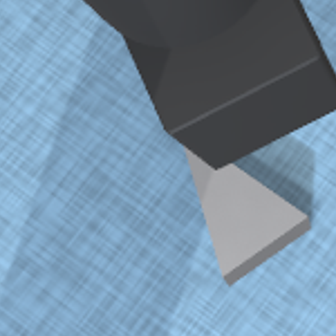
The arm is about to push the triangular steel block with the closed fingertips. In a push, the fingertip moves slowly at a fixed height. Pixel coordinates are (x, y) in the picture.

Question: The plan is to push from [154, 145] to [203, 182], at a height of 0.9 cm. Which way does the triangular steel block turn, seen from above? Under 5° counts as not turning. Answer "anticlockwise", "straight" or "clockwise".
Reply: clockwise
